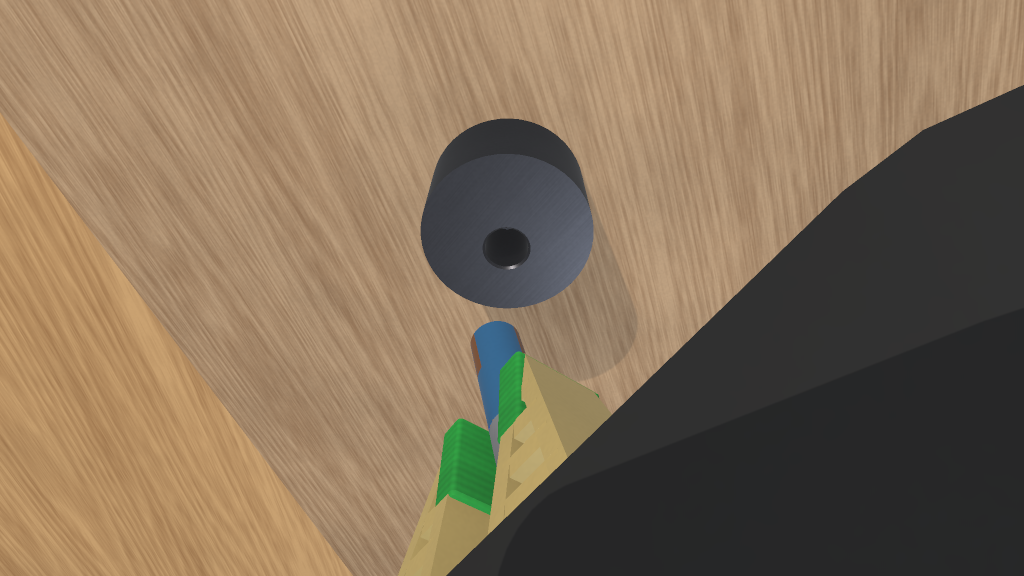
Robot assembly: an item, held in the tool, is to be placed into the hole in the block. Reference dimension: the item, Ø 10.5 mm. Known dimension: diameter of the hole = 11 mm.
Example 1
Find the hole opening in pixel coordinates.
[506, 248]

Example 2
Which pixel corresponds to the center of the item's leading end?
[495, 341]

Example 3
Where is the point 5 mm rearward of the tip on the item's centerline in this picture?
[498, 354]

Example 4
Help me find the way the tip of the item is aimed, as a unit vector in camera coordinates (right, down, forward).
[-0.17, -0.47, 0.87]

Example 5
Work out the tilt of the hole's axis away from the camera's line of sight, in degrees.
29°

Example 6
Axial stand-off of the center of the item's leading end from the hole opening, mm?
34.6 mm

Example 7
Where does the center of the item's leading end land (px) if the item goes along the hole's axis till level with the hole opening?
[498, 260]

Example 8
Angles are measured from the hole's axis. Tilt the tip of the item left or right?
Right

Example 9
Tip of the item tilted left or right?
Left

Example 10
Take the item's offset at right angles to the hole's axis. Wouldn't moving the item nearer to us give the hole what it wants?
Yes
